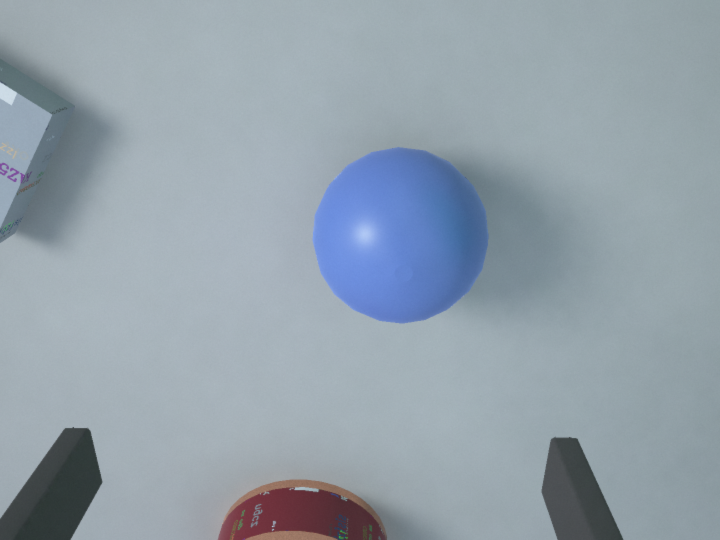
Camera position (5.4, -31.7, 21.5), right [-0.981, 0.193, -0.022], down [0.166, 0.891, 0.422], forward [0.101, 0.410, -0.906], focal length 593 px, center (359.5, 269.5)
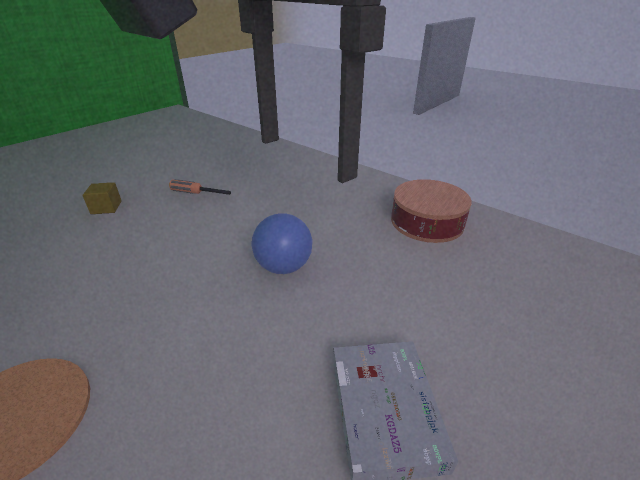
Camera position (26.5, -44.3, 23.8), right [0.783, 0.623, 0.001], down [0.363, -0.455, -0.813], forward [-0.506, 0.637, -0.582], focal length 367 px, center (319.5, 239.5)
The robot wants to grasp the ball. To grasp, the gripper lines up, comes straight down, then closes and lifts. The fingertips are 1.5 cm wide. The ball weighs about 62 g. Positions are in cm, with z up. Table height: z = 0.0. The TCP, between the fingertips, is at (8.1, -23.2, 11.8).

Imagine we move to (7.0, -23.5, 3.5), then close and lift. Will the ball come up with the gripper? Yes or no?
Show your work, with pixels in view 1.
Open fingertips: (232, 266) and (513, 270)
Their height above the table: 3.5 cm
Way in: clear.
The fingers overlap it by 2.3 cm from their tips.
Width at the pads: 5.5 cm
Once gripped, the pads press on it about 15° from head-on.
Weight: about 62 g
Center of mass: (399, 236), 0.9 cm horizontally from the middle of where it's gripped
The pads can hold that.
Answer: Yes
